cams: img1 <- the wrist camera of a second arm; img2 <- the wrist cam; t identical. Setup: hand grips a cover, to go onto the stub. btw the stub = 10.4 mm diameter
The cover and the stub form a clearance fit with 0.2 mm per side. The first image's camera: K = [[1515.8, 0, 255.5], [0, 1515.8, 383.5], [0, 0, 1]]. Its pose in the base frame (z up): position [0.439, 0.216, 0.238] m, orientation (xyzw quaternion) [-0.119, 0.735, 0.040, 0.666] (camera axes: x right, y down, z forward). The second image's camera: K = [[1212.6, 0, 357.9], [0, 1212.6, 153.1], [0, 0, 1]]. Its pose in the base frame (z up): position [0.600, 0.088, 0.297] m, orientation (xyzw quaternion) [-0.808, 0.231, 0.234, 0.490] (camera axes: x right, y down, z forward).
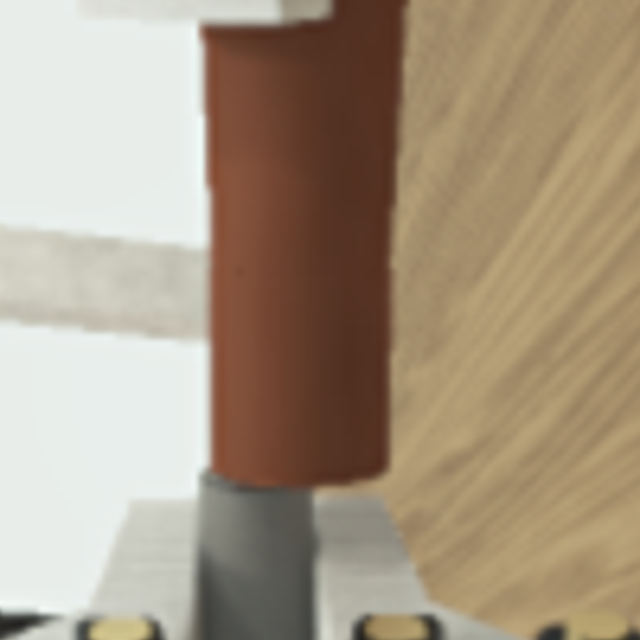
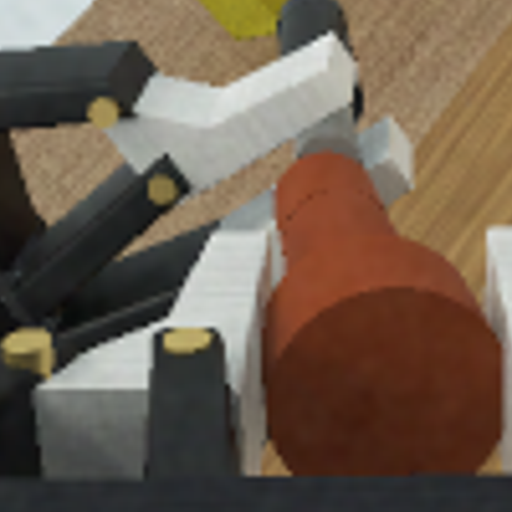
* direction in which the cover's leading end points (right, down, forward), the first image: [-0.01, 0.99, 0.16]
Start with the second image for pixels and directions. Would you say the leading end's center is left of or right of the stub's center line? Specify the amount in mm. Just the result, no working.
left, 1.2 mm
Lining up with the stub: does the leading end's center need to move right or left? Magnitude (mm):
right, 1.2 mm
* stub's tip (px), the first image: [256, 474]
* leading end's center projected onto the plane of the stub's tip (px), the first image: [298, 485]
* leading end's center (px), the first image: [298, 468]
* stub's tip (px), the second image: [328, 166]
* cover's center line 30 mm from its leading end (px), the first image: [302, 117]
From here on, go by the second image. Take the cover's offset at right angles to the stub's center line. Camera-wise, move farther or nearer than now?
Nearer
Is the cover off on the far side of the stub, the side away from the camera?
Yes
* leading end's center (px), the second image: [324, 200]
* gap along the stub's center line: 1.5 mm
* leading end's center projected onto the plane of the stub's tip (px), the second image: [324, 197]
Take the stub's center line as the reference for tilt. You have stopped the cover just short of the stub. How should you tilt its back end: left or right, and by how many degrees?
Left, 4.3°
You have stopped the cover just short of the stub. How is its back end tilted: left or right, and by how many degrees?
Right, 4.3°
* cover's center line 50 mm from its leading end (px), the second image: [372, 345]
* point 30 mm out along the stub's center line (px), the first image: [251, 134]
